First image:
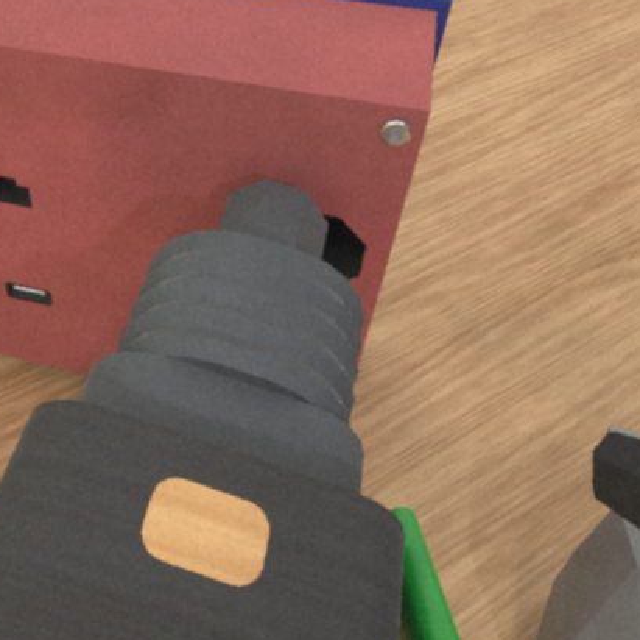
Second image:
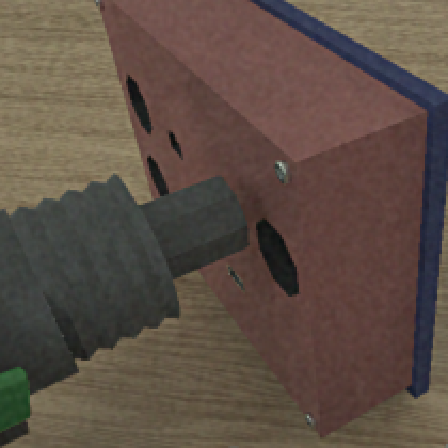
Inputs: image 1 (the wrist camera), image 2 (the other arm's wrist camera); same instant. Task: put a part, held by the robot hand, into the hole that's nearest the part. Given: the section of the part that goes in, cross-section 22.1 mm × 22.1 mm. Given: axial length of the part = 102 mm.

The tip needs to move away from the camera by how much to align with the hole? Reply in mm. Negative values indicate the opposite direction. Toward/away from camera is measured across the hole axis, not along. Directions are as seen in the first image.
15.5
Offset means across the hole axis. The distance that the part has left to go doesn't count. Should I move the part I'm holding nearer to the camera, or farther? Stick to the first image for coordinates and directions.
I should move it farther.
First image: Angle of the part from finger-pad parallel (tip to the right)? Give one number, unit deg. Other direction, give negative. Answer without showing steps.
15.2
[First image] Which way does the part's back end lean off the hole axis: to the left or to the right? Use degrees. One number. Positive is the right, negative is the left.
0.0
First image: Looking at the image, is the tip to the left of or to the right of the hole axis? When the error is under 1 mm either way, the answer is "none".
Left
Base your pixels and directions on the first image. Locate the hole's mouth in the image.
(310, 251)
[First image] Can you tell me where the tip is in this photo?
(274, 219)
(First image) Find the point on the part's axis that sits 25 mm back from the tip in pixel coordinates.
(252, 302)
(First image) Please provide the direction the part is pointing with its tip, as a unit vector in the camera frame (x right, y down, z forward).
[0.26, -0.68, 0.69]
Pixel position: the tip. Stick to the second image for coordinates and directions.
(231, 211)
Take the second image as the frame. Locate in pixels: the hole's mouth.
(276, 258)
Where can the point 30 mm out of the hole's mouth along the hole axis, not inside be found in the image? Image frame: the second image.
(184, 299)
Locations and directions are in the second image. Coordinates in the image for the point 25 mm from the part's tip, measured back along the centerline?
(149, 244)
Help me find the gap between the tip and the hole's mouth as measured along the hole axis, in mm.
8.3
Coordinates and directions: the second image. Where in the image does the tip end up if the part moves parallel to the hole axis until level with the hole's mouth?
(256, 201)
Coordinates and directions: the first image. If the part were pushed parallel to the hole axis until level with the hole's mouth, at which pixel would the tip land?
(280, 194)
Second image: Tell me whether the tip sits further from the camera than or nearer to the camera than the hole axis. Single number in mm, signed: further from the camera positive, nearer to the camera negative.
-3.9
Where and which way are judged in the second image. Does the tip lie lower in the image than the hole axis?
No
